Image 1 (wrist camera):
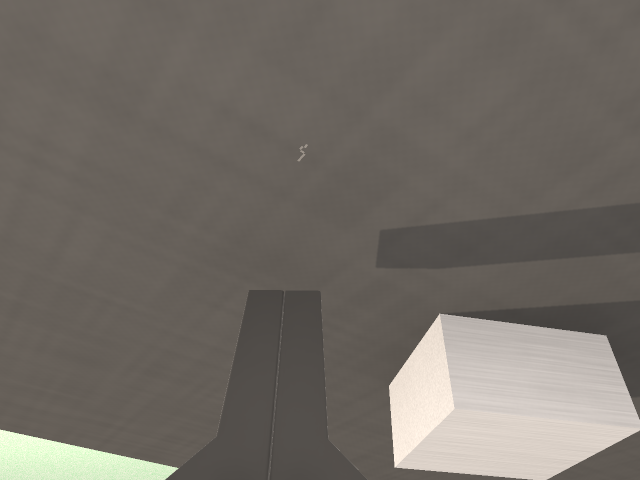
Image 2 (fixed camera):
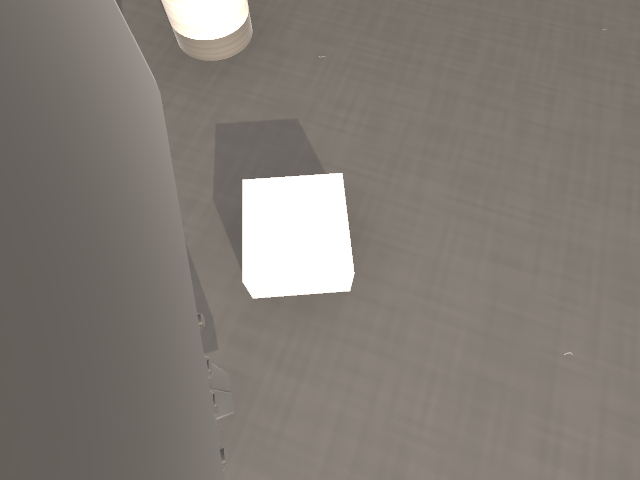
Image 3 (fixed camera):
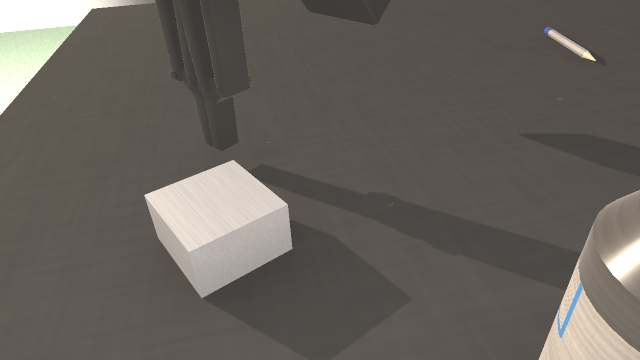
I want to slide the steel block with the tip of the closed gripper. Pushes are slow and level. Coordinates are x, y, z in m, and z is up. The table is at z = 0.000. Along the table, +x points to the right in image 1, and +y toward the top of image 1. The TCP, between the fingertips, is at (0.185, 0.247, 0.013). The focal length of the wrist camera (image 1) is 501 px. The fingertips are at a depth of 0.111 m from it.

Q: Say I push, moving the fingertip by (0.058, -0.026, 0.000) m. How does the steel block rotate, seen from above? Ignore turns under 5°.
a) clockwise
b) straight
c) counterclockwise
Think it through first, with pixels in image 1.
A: The push goes from (286, 308) to (514, 368).
In image 1, it goes mostly right.
The center of mass is at (496, 404).
The push's line passes above the center of mass.
Pushing right, above the center of mass, turns it clockwise.
Answer: a

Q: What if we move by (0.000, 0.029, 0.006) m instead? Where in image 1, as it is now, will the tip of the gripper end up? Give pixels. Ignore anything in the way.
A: (275, 243)
